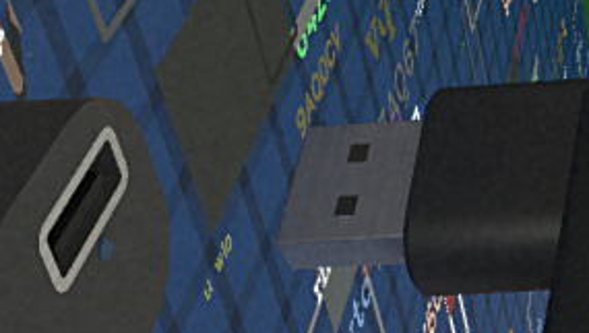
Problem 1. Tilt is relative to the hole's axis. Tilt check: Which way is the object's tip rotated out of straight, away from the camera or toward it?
The tip is rotated 2° away from the camera.
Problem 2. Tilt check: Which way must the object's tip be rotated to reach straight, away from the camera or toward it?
The tip must be rotated 2° toward the camera.
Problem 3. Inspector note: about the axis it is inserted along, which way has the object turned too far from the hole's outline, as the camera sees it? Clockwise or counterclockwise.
counterclockwise
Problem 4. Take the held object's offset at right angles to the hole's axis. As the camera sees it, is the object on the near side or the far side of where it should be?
the near side
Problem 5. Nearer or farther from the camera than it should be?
nearer
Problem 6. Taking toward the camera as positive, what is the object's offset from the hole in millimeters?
1.0 mm
